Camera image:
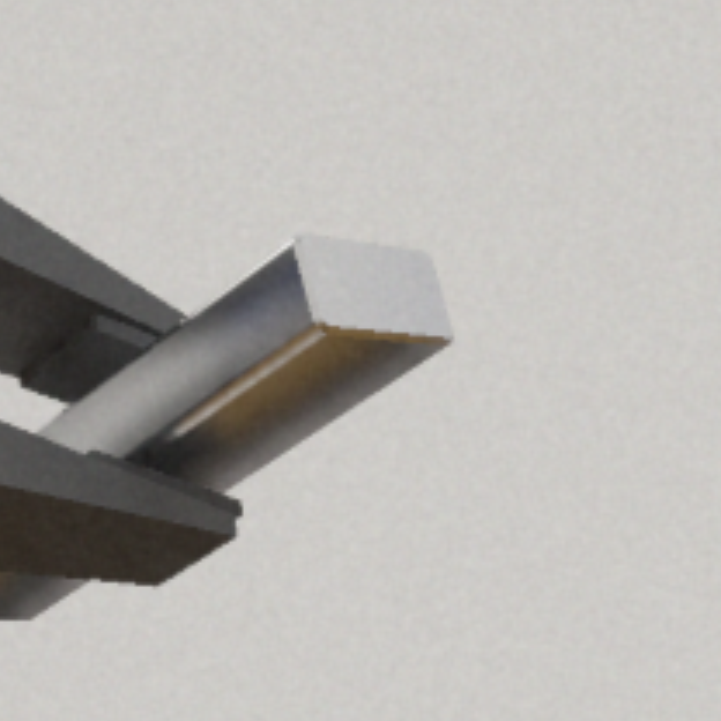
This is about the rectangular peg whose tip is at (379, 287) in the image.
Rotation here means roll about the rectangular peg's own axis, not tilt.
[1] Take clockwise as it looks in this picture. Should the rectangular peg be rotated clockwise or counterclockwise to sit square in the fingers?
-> clockwise

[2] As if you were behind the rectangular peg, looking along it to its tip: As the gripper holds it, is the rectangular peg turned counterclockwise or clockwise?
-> clockwise

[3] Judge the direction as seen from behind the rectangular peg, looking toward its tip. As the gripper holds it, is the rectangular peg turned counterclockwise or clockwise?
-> clockwise

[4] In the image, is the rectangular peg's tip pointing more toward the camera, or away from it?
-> toward

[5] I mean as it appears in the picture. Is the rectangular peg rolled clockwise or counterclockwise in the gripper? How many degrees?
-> counterclockwise, 16°
